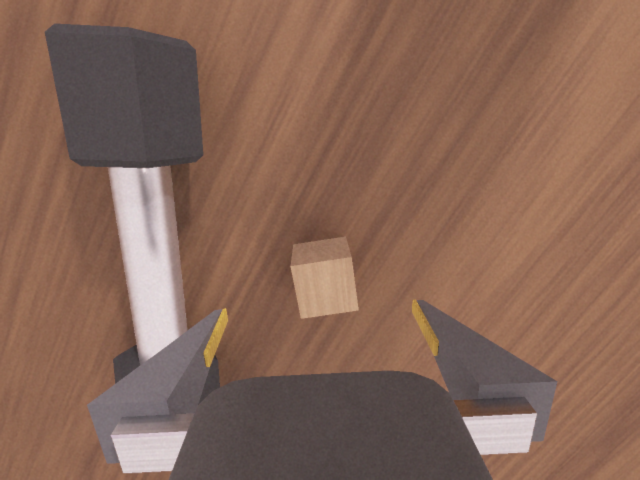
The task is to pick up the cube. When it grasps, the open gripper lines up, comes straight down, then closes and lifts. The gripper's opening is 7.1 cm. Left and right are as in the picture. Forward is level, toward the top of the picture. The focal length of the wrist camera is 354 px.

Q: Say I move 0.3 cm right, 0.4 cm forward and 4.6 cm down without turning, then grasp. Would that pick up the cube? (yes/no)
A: yes
